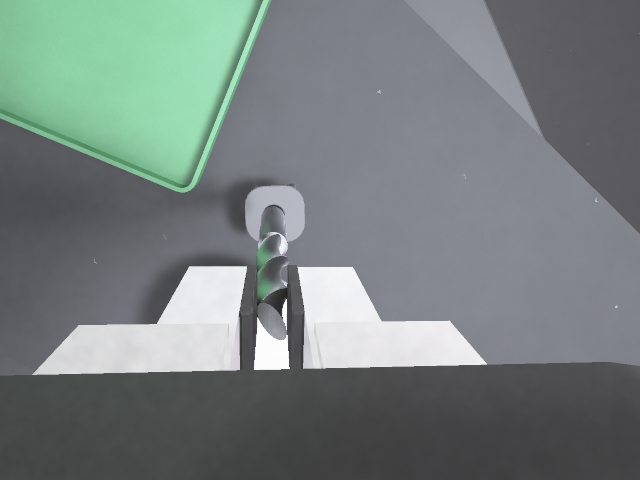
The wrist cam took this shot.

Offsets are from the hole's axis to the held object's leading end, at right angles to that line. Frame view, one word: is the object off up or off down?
up
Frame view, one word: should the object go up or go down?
down
